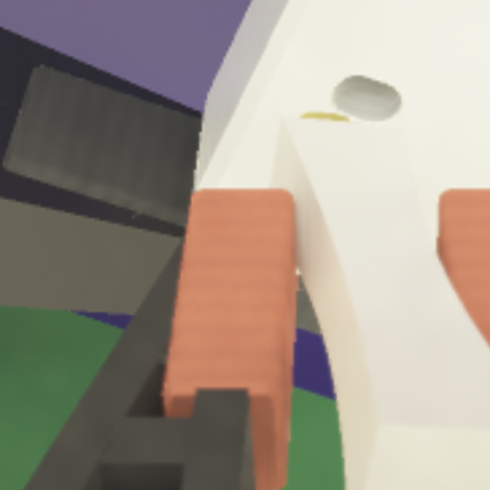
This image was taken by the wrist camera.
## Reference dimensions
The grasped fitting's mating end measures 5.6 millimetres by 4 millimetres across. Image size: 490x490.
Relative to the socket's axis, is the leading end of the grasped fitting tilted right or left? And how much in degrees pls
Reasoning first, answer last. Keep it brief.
Leading end at [321, 134]
30 mm back along its center line: [398, 346]
If it were straight, that would be at [310, 439]
The difference has a component of 86.3 px right
At about 16.28 px/mm, that's 86.3 / 16.28 = 5.3 mm
Its rear end leans asin(5.3 / 30) = 10° that way, so its leading end points left
Answer: 10° left
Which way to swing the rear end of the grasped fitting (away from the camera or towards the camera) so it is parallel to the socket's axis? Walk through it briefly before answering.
Leading end at [321, 134]
30 mm back along its center line: [398, 346]
If it were straight, that would be at [310, 439]
The difference has a component of 77.8 px towards the camera
At about 11.0 px/mm, that's 77.8 / 11.0 = 7.1 mm
Its rear end leans asin(7.1 / 30) = 14° that way, so its leading end points away from the camera
Answer: Away
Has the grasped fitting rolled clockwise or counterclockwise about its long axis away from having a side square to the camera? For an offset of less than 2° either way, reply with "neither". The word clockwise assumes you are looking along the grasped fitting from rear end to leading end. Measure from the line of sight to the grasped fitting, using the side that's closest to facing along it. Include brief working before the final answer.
Across its leading end, its midline runs from [287, 131] to [355, 137]
Square to the camera, that would run from [288, 146] to [354, 122]
So it's rolled about 28° clockwise
Answer: Clockwise
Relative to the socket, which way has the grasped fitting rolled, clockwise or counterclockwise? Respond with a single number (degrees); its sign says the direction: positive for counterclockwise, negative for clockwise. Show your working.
Across its leading end, its midline runs from [287, 131] to [355, 137]
Matched to the socket, that would run from [289, 125] to [353, 143]
So it's rolled about 12° counterclockwise
Answer: 12
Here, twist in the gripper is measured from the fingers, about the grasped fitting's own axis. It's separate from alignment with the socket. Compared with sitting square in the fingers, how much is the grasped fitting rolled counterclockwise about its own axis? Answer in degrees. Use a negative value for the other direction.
-11
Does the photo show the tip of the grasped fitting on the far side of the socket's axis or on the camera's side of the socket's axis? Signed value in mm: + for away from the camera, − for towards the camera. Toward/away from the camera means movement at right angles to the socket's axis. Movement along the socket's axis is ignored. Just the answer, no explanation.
-1.1
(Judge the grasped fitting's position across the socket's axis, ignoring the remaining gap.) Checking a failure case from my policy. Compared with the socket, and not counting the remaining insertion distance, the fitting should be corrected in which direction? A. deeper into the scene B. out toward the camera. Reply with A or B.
A
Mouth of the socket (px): [366, 100]
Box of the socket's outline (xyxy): [332, 76, 401, 123]
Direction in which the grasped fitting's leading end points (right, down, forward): [-0.18, -0.35, 0.92]
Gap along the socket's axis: 5.9 mm
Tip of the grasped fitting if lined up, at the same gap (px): [367, 145]
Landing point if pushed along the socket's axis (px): [323, 89]
